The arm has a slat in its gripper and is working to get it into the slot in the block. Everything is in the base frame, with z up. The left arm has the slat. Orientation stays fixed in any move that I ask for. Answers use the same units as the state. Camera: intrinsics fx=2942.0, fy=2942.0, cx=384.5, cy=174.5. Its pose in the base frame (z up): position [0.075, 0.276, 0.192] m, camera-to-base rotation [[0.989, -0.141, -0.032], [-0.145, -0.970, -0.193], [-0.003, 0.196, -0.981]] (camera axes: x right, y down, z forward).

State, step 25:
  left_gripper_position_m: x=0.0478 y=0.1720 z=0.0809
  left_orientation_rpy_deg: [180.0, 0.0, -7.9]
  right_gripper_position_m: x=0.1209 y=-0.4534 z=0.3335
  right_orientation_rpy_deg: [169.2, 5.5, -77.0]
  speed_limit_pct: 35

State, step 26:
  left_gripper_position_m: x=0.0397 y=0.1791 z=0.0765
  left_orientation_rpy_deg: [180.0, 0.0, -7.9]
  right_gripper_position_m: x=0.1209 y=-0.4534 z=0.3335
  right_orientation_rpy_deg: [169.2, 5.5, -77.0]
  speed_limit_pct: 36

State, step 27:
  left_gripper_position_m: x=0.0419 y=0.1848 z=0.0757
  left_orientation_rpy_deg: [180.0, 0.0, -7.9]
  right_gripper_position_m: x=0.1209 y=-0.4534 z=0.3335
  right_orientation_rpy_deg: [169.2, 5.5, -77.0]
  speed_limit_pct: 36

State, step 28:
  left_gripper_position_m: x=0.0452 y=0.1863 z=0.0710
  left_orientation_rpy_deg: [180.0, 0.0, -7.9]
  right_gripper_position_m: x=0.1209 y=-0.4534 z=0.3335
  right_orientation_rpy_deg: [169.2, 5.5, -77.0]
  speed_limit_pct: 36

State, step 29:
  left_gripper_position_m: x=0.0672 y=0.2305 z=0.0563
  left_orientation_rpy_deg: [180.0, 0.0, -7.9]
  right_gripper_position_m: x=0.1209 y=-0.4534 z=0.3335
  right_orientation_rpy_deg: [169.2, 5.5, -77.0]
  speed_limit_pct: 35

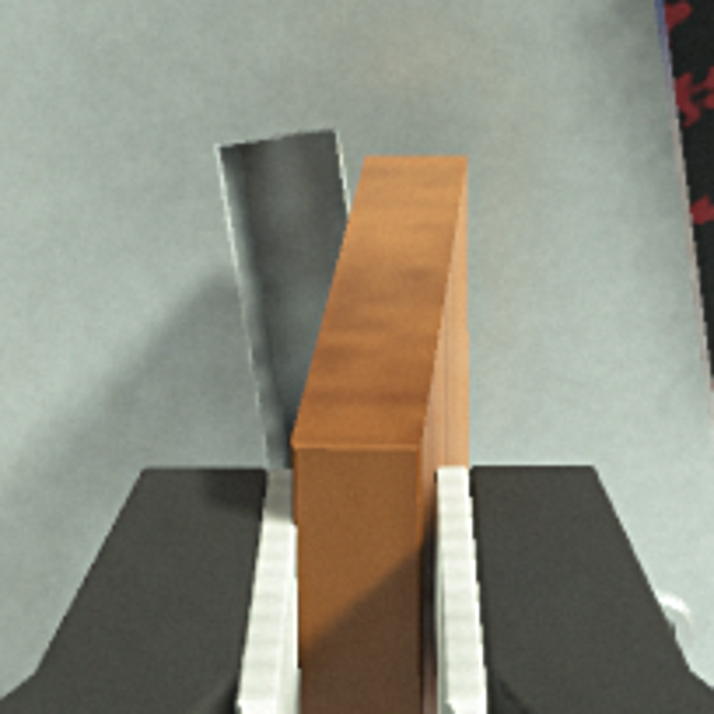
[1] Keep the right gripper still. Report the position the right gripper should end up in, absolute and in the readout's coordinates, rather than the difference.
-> x=0.1209 y=-0.4534 z=0.3335
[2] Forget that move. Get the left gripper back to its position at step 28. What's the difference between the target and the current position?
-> x=-0.0220 y=-0.0442 z=0.0147
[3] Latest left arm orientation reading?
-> [180.0, 0.0, -7.9]
